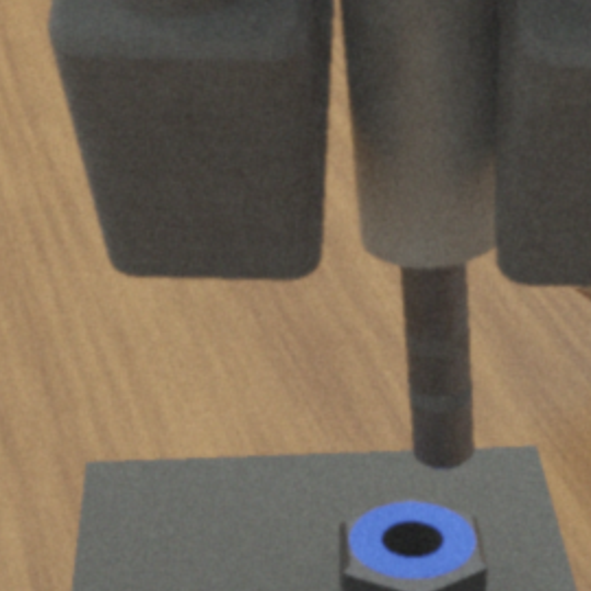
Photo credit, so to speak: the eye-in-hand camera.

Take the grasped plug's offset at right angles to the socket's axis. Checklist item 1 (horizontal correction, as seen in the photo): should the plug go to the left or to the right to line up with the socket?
Left
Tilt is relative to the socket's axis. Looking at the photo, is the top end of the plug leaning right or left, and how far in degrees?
Left, 4.5°
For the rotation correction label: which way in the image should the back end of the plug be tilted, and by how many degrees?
Right, 4.5°
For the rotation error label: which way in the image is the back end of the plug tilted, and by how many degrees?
Left, 4.5°
